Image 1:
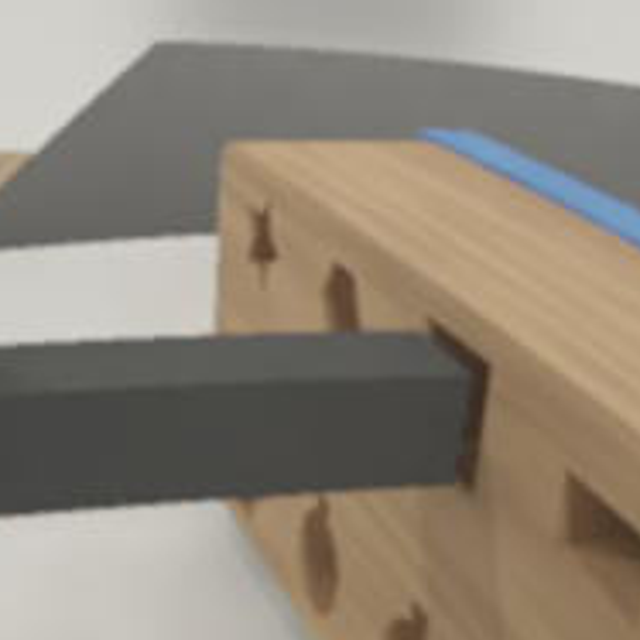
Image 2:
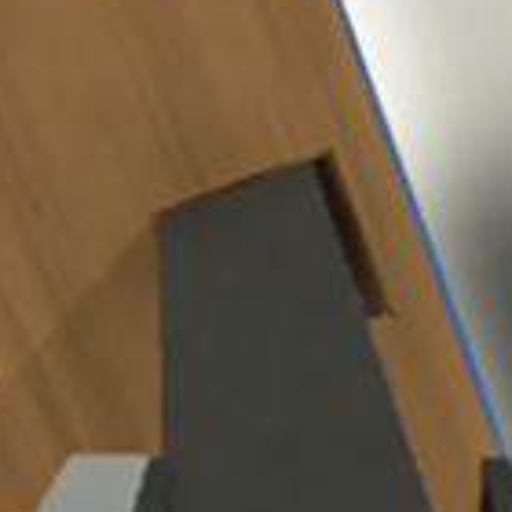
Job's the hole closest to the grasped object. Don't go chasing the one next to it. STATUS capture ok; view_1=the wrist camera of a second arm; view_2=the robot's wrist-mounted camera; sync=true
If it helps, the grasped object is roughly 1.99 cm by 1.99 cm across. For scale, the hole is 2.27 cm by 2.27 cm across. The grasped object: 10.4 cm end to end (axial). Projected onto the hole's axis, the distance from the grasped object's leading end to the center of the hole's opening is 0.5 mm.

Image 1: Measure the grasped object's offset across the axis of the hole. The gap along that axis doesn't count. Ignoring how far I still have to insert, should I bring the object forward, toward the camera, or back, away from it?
I should bring it forward.

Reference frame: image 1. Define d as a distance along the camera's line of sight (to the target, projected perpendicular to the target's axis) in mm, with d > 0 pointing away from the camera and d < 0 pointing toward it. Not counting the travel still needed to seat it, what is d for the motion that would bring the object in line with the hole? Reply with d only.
-2.2

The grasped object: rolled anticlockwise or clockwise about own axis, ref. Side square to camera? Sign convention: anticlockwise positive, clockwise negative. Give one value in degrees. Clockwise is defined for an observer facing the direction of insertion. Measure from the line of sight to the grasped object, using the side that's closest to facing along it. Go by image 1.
-25

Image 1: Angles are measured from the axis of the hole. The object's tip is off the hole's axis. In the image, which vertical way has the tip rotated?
Down

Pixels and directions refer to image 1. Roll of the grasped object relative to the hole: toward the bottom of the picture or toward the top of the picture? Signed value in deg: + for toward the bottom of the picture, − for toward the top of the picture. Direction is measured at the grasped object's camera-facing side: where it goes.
1

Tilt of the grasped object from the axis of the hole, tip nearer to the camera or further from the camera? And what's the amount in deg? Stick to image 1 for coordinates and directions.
1° further

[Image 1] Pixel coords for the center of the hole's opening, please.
(448, 406)

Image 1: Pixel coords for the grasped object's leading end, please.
(439, 406)

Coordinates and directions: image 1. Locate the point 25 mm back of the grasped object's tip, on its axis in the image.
(301, 411)

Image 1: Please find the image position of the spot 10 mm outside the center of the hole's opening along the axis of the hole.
(394, 409)

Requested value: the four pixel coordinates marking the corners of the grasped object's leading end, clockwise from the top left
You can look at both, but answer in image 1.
(425, 336), (473, 378), (454, 478), (409, 431)

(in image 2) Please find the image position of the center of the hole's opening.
(273, 269)

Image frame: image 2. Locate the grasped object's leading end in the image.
(261, 258)

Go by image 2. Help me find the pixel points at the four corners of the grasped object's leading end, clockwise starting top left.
(167, 217), (305, 167), (352, 298), (218, 346)

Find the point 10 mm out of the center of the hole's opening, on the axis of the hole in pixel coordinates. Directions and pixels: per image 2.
(275, 294)

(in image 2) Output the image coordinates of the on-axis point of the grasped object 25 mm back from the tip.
(274, 324)

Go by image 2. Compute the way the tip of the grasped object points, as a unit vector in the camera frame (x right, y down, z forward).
[-0.10, -0.37, 0.92]

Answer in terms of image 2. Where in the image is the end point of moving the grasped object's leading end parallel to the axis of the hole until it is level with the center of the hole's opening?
(261, 257)

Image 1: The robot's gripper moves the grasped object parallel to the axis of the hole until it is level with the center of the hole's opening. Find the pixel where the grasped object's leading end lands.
(442, 406)
